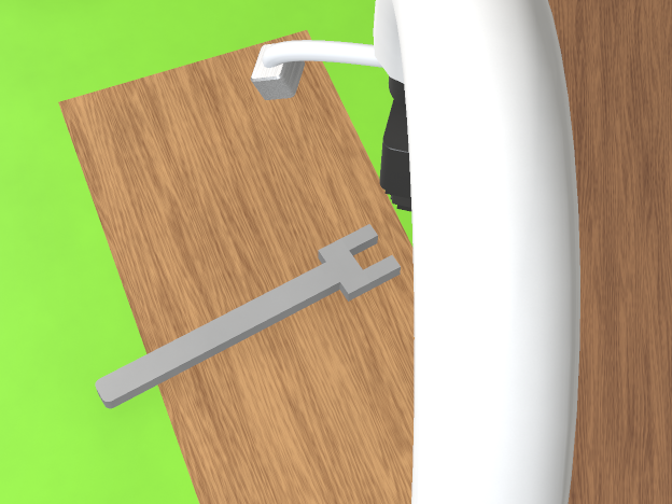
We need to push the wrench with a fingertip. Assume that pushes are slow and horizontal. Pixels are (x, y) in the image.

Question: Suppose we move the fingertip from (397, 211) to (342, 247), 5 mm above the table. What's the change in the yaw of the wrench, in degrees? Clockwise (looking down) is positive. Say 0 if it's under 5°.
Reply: 0
